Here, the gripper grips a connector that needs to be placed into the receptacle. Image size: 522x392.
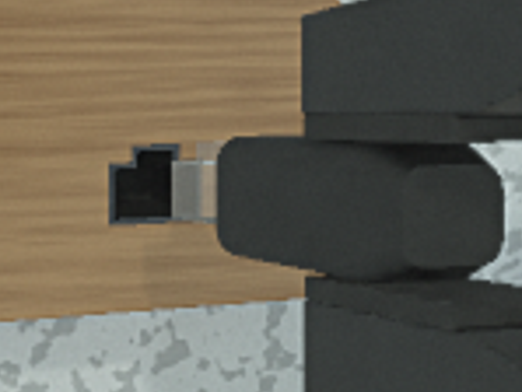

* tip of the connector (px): x=215, y=188
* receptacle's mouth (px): x=155, y=192
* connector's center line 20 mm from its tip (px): x=297, y=197
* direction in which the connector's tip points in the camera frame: [-0.28, -0.01, 0.96]
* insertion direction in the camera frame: [-0.28, -0.10, 0.95]
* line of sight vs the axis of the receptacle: 24.9°
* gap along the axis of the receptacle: 26 mm
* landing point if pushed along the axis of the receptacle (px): x=128, y=160
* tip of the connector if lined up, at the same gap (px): x=244, y=224
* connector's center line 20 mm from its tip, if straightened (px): x=298, y=214
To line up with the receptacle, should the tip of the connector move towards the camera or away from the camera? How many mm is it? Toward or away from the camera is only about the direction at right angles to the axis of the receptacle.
5 mm away
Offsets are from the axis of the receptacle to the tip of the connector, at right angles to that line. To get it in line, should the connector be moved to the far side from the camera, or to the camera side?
To the far side from the camera, 5 mm.
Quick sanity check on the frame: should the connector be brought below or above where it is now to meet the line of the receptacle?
Below
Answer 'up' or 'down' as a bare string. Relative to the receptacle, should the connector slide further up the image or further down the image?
down
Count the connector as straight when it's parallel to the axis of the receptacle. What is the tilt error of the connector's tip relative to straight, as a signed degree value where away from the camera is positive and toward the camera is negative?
+1.8°
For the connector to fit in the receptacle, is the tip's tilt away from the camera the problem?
Yes
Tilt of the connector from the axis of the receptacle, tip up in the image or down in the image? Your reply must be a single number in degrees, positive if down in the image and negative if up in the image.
4.9
